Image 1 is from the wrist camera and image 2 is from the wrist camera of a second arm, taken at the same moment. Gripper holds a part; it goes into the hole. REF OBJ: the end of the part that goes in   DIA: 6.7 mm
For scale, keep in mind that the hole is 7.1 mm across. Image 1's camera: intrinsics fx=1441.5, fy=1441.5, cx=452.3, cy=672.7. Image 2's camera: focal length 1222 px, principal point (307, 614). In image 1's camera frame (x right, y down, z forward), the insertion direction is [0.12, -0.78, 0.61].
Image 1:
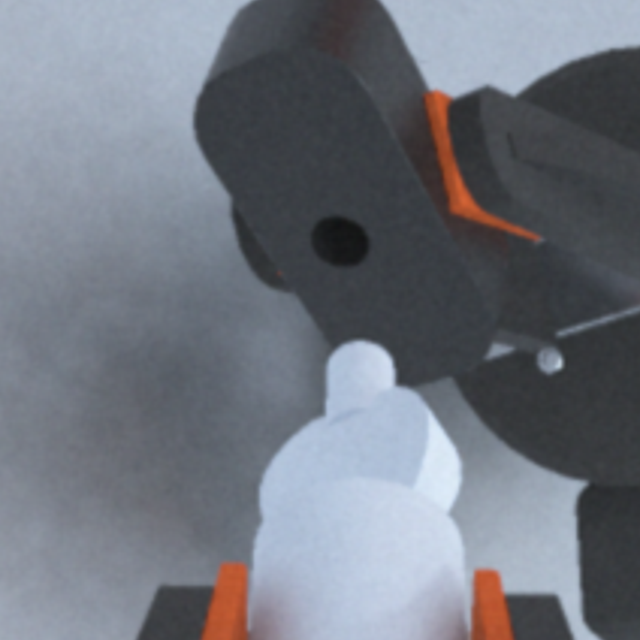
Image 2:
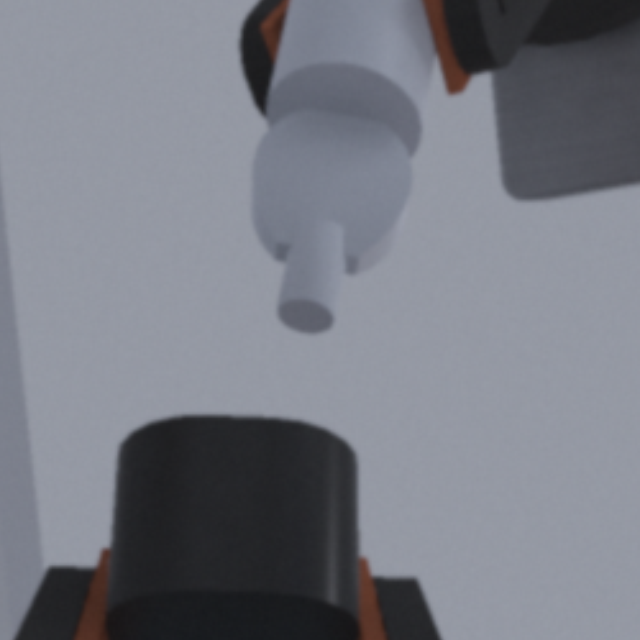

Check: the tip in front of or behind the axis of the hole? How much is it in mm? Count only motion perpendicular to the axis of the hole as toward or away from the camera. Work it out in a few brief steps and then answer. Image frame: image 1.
Image 1: tip at (360, 367), hole at (340, 242)
Image 2: tip at (305, 316), hole at (219, 534)
Let g be the gap along the axis, d the offset away from image 1's camera, and s the offset to the right in image 1
s ≈ 5.6 mm
In image 1 it looks 11.1 mm out along the axis: 0.6 g + 0.8 d - 0.02 s = 11.1
In image 2 it looks 24.3 mm out along the axis: 0.9 g + 0.32 d + 0.3 s = 24.3
Solving: g = 27.5 mm, d = -6.6 mm
So: In front, 6.6 mm
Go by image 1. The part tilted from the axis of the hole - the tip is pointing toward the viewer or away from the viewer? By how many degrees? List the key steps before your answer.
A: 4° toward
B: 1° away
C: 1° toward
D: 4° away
If it were straight, the part would be seen about 41° from end-on
It's seen about 37° from end-on
Its rear end leans 41 - 37 = 4° toward the viewer, so its tip points away from the viewer
So: D
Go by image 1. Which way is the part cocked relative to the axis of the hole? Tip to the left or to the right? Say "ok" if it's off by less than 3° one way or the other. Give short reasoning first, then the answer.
Tip at (360, 367)
30 mm back along its center line: (358, 578)
If it were straight, that would be at (307, 585)
The difference has a component of 47.2 px to the right
At about 11.32 px/mm, that's 47.2 / 11.32 = 4.2 mm
Its rear end leans asin(4.2 / 30) = 8° that way, so its tip points to the left
So: Left
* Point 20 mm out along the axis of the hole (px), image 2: (225, 365)
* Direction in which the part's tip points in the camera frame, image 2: [-0.16, 0.92, -0.36]
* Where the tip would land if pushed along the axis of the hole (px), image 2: (303, 543)
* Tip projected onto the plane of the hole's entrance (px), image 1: (399, 209)
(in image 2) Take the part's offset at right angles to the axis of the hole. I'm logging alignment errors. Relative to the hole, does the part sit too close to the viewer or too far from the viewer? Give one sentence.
It sits too far from the viewer.
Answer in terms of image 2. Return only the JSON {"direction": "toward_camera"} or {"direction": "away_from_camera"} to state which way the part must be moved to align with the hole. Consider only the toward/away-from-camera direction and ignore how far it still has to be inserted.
{"direction": "toward_camera"}
